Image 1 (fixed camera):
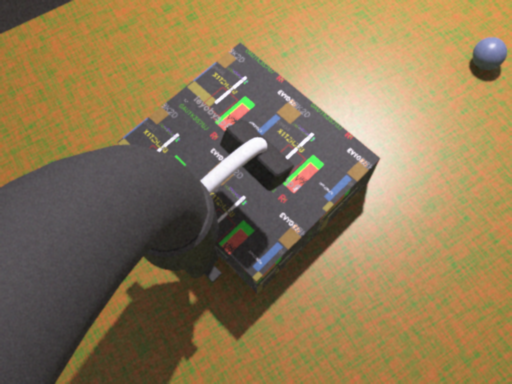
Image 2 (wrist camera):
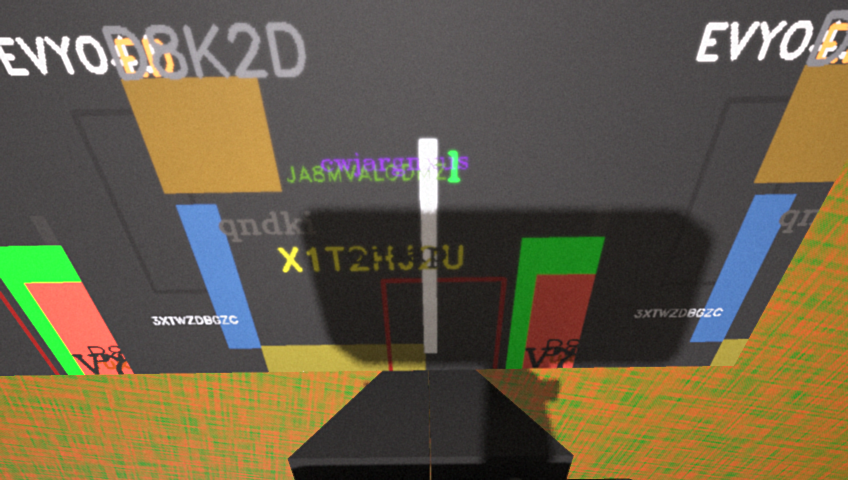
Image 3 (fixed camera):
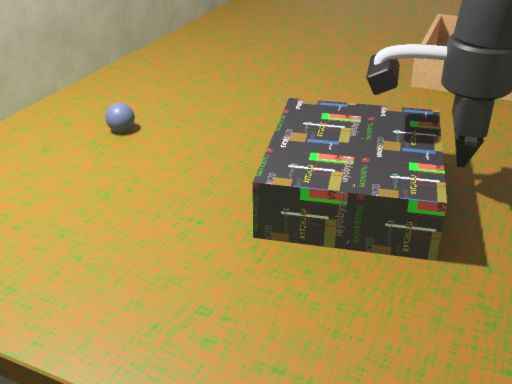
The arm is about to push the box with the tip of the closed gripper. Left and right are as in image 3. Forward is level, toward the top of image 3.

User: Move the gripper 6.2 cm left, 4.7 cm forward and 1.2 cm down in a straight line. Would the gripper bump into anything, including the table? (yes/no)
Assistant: yes
